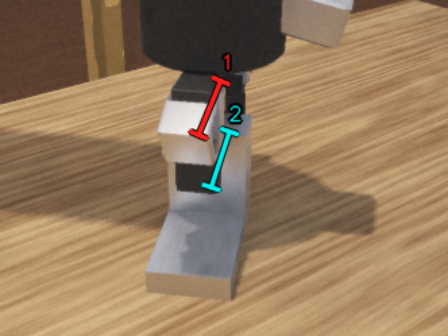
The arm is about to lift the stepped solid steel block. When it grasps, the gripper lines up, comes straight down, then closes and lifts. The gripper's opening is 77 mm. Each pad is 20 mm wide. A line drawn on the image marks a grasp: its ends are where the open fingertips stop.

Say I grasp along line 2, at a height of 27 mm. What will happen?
A finger hits the stepped solid steel block on the way in.
